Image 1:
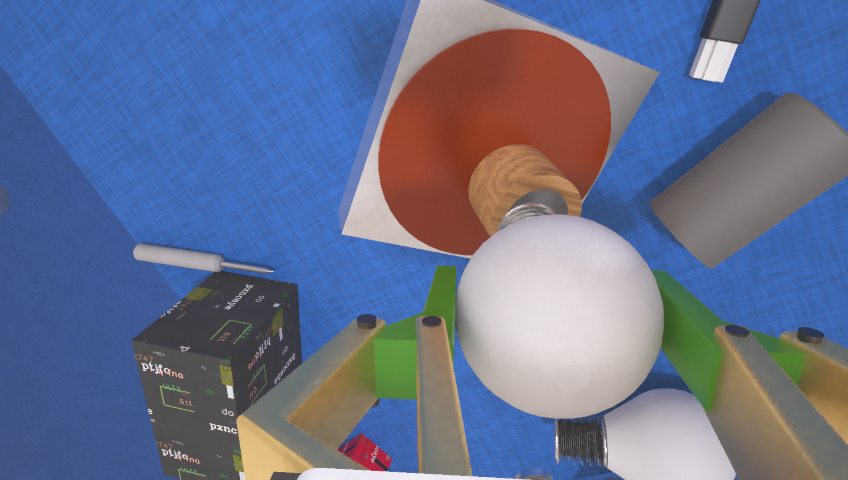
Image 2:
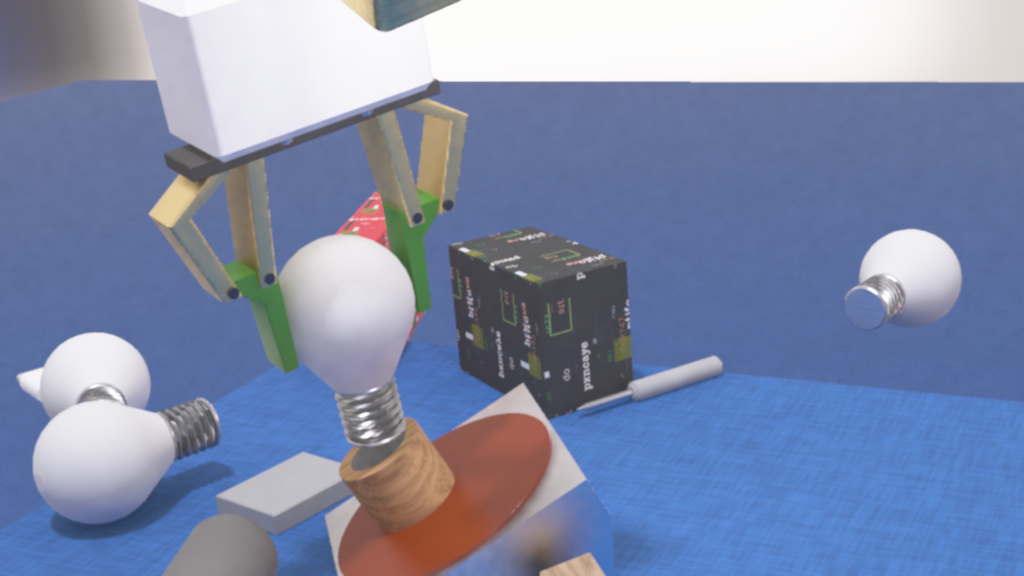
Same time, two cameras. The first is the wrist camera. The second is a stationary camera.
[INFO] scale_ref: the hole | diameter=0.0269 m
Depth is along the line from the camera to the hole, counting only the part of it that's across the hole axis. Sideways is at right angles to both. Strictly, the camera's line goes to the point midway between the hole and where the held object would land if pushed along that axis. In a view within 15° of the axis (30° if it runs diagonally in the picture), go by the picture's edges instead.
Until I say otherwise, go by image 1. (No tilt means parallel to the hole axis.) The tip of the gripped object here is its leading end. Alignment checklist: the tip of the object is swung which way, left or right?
right
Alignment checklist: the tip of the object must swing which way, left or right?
left
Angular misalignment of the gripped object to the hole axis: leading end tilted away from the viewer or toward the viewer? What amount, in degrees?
Away, 19°
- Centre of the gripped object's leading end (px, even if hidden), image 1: (529, 232)
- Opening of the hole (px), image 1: (536, 218)
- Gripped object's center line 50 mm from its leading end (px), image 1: (549, 297)
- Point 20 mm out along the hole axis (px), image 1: (558, 247)
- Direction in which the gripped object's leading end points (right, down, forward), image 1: [0.08, -0.40, 0.91]
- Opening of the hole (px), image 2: (378, 448)
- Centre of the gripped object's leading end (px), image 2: (376, 433)
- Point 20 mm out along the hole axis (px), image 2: (351, 412)
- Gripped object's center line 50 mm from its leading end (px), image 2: (349, 325)
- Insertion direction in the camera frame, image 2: [0.51, 0.78, 0.35]
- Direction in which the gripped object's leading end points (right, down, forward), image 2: [0.18, 0.90, 0.39]
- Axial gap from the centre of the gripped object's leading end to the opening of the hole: 4.2 mm
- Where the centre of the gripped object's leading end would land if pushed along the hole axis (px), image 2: (382, 441)
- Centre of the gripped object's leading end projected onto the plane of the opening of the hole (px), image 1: (525, 226)
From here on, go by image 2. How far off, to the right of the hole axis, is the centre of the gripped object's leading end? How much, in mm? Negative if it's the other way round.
3.2
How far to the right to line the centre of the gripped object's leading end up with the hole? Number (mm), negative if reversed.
-3.2
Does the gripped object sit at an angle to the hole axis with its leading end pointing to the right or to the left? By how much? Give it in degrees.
Left, 19°
